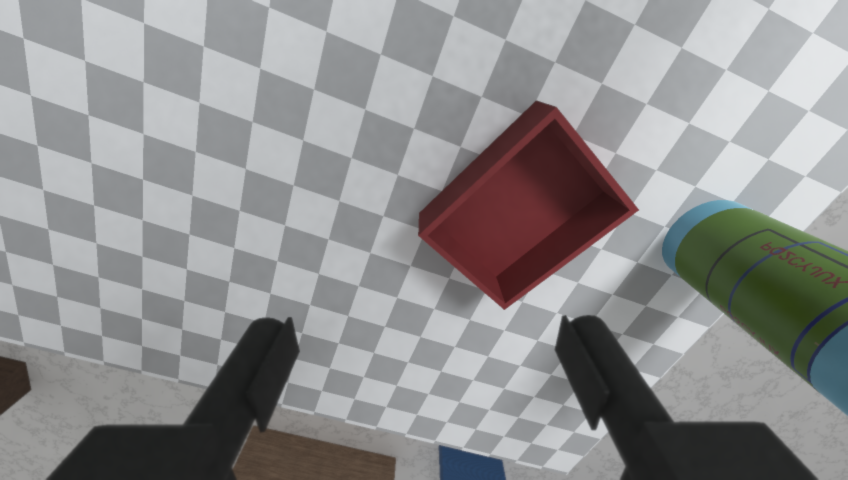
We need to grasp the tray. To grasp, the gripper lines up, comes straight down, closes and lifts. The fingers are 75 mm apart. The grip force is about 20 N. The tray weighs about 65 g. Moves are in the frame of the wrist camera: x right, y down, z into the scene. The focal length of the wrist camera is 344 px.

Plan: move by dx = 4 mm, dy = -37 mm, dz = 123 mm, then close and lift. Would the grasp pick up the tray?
Yes.

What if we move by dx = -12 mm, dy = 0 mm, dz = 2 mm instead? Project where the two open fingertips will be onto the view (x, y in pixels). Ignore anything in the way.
[257, 332] and [513, 330]

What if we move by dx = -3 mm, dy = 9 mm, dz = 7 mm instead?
[294, 356] and [537, 354]

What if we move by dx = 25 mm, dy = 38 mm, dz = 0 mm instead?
[381, 468] and [644, 466]

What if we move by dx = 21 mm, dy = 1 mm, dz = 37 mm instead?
[385, 311] and [575, 310]
